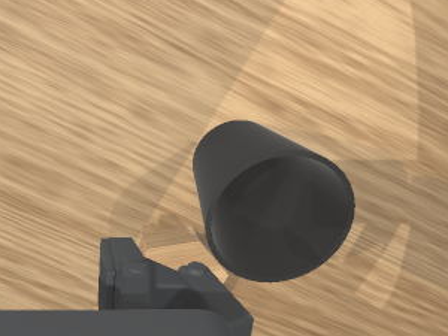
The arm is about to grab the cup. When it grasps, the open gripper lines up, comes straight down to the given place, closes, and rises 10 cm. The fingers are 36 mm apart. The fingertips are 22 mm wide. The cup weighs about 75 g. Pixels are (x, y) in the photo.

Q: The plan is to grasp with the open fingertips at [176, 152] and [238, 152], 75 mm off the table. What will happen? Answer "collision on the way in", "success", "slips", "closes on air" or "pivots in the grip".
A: collision on the way in
